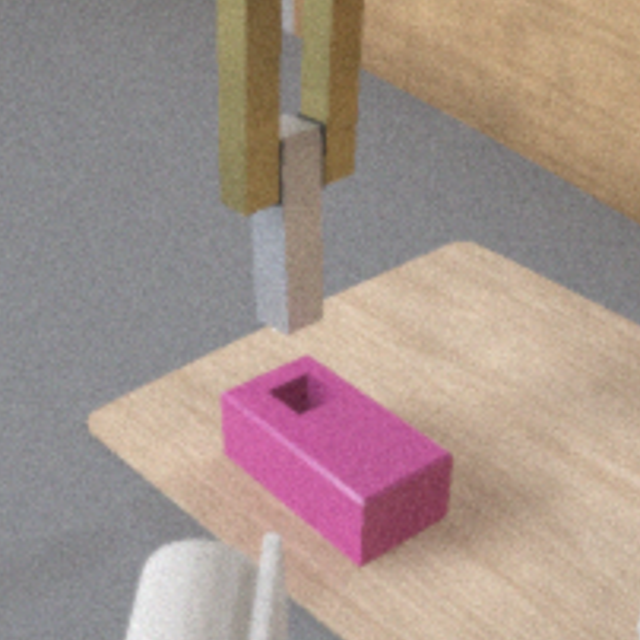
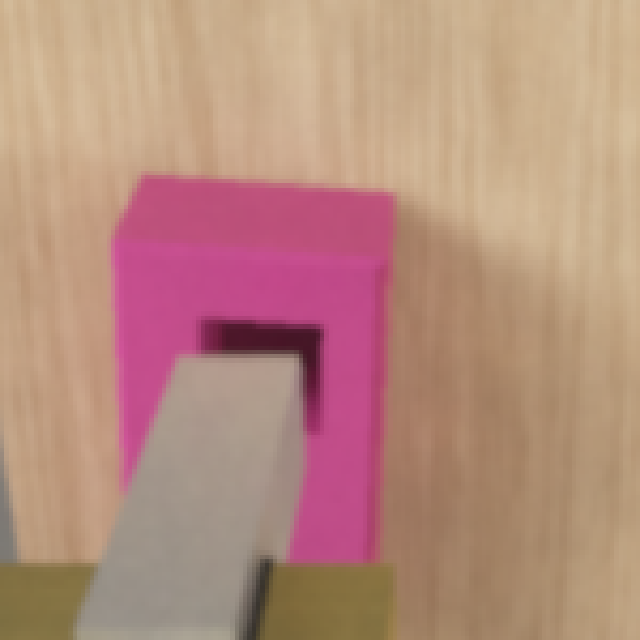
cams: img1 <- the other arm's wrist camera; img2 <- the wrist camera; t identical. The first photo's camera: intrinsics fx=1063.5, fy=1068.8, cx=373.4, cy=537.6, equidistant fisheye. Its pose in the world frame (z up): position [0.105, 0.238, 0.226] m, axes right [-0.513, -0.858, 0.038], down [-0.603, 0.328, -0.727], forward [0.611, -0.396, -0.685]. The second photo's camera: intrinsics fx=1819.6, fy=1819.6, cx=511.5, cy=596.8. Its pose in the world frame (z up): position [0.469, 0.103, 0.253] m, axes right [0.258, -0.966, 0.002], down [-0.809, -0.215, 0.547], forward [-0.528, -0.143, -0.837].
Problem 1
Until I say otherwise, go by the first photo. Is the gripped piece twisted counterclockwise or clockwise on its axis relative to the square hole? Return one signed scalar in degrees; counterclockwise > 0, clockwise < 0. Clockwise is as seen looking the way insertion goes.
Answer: 4

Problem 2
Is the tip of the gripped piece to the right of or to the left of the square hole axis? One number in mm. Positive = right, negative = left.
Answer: -4.1

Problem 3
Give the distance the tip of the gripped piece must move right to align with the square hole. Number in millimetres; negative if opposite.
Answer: 4.1

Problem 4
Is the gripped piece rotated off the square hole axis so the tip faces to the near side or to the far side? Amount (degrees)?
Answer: Near side, 2 degrees

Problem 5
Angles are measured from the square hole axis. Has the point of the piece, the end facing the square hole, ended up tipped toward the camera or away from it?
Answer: Toward the camera

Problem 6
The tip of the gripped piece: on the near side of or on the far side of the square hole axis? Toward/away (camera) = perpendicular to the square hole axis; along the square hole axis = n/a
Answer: Far side

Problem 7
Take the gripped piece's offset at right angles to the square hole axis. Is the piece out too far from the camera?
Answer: Yes
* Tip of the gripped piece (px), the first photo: (290, 318)
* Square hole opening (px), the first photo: (303, 393)
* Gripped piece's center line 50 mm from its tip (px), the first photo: (284, 170)
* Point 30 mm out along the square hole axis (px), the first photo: (303, 313)
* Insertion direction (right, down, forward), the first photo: [-0.04, 0.73, 0.69]
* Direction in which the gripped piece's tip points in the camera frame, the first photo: [-0.01, 0.75, 0.66]
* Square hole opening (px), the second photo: (261, 377)
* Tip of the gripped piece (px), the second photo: (243, 411)
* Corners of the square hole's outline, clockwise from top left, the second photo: (198, 317), (323, 325), (321, 435), (200, 427)
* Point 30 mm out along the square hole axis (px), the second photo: (233, 484)
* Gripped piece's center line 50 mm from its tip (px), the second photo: (183, 620)
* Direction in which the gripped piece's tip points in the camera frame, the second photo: [-0.01, -0.51, 0.86]
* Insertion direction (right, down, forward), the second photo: [0.00, -0.55, 0.84]
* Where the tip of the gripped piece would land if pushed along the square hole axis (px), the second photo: (265, 329)
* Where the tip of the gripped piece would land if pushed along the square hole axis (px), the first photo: (290, 382)

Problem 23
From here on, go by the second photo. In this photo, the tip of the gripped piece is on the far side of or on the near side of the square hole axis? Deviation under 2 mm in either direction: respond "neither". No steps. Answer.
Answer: Near side
